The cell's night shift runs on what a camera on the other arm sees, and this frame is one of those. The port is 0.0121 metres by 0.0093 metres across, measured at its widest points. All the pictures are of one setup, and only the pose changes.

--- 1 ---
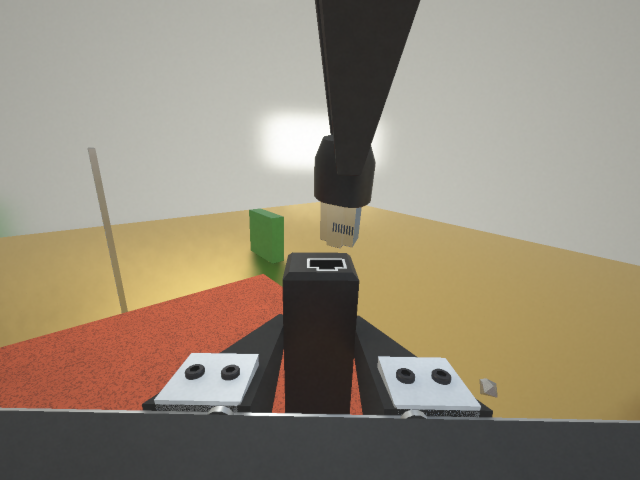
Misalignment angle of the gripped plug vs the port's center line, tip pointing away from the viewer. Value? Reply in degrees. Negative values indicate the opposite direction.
+14

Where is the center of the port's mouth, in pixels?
(326, 263)

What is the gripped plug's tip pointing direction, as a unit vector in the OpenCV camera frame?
[-0.02, 0.85, 0.53]

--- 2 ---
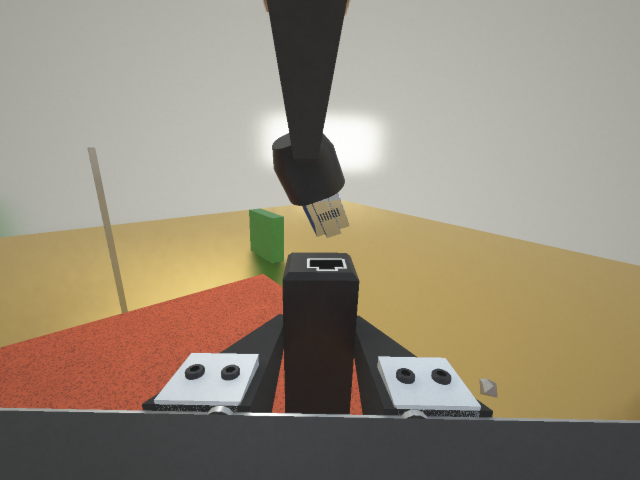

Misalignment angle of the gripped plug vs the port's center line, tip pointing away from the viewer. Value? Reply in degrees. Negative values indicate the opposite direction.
+27

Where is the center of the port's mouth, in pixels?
(326, 263)

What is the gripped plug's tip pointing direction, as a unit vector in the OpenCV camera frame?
[0.33, 0.69, 0.65]

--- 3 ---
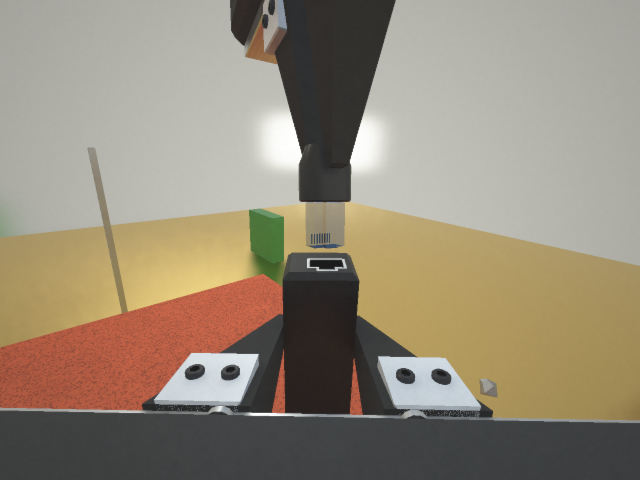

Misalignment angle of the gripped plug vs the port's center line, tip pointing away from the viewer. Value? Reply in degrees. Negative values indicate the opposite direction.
-11

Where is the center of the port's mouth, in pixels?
(326, 263)

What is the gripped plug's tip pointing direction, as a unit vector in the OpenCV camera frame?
[0.00, 0.99, 0.13]
